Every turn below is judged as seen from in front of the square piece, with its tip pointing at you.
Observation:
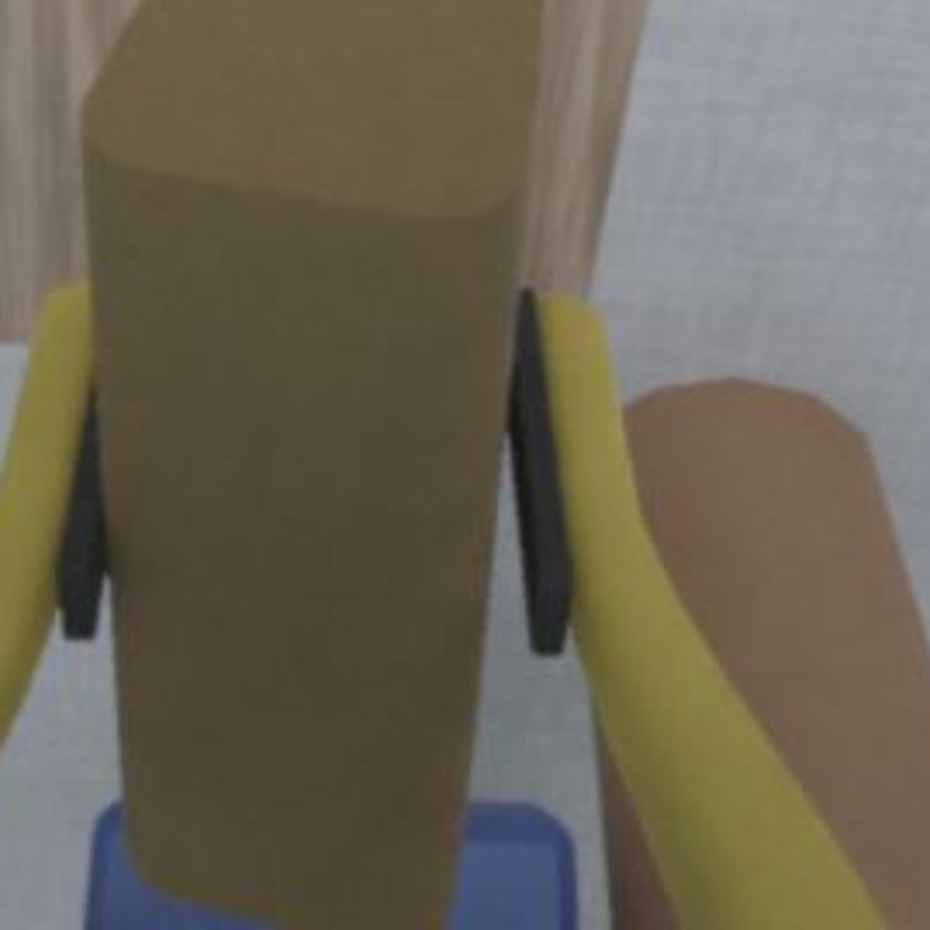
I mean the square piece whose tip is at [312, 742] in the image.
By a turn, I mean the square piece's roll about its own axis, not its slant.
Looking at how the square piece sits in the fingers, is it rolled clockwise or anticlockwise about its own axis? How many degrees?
12° anticlockwise

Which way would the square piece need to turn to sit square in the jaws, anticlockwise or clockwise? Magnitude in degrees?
12° clockwise
